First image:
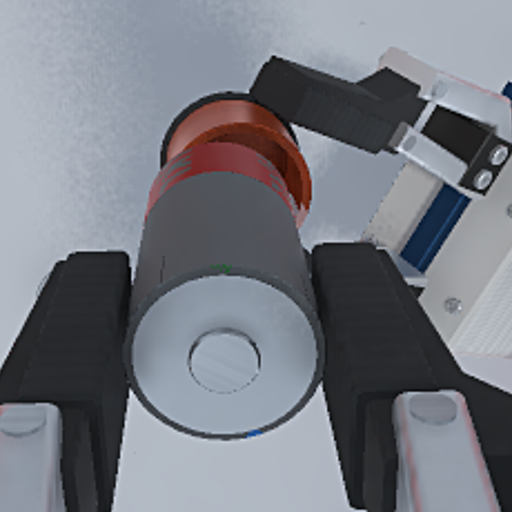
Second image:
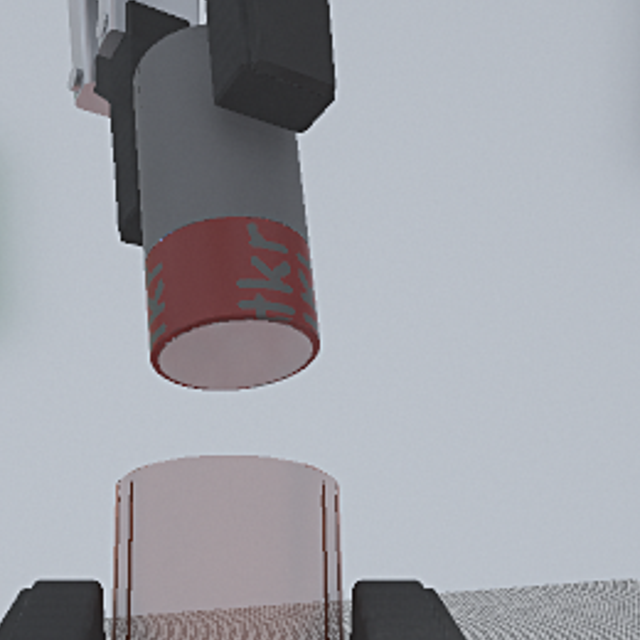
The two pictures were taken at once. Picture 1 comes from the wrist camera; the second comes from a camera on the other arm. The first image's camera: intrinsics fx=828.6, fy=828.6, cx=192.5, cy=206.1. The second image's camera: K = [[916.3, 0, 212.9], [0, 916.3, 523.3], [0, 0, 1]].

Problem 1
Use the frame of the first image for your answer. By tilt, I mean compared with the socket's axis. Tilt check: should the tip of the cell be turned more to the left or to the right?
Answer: left

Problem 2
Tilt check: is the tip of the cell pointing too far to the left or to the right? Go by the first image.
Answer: right

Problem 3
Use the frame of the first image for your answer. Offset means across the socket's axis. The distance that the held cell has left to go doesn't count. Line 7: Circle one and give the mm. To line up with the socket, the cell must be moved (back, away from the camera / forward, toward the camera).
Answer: Back, away from the camera, 5.9 mm

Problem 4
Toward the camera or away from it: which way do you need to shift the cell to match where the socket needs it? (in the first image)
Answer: Away

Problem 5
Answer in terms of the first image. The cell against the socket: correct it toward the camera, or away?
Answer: away

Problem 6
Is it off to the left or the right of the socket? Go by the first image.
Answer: left

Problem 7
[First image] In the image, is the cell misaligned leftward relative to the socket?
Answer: Yes

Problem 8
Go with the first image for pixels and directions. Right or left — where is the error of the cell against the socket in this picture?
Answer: Left

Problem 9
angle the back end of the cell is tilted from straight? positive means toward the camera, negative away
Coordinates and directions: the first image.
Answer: -3°
